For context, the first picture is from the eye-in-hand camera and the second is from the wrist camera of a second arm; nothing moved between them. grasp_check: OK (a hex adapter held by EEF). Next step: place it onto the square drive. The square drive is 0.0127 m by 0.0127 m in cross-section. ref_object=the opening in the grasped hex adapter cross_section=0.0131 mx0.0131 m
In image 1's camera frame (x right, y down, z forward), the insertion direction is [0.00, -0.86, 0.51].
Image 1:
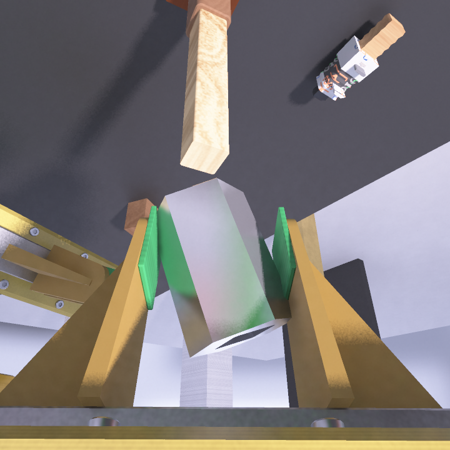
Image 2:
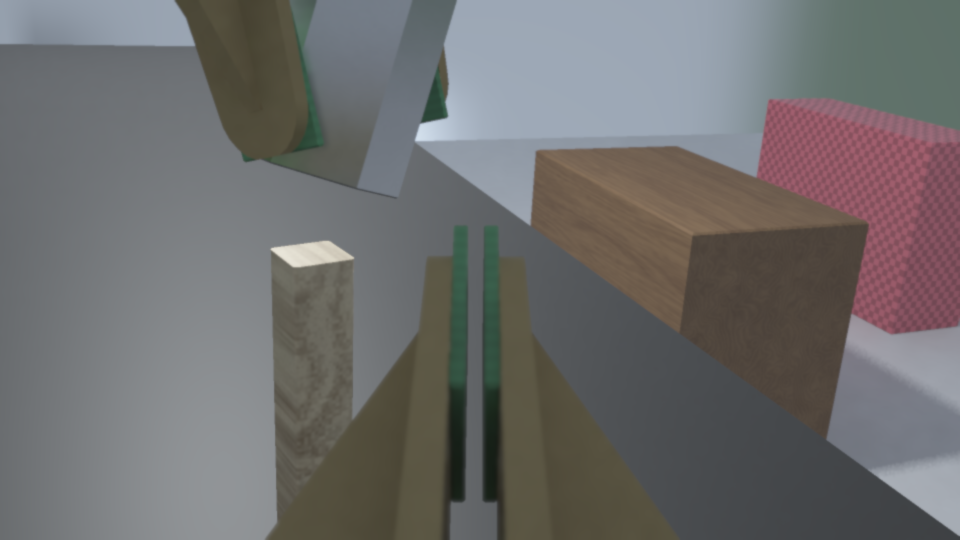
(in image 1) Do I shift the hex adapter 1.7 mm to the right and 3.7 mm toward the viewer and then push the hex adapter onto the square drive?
Not yet. Tilt the hex adapter's back end 20° to the left and 4° toward the viewer, pivoting on its leading end. Then make that move, and slide it straight on.
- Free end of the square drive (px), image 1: x=204, y=158
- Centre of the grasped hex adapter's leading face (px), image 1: x=197, y=207
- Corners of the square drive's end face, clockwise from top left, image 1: x=193, y=140, x=230, y=152, x=213, y=174, x=179, y=164
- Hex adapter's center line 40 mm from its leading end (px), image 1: x=242, y=332
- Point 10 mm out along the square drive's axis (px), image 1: x=203, y=183
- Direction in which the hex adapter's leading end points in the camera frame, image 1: [-0.33, -0.85, 0.41]
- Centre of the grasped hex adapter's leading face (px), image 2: x=318, y=175
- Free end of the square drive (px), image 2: x=312, y=253
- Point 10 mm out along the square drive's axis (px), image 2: x=311, y=204
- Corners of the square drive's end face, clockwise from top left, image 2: x=269, y=248, x=328, y=240, x=355, y=258, x=294, y=267
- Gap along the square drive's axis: 16.7 mm
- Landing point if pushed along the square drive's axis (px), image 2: x=319, y=259
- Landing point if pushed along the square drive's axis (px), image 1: x=198, y=165
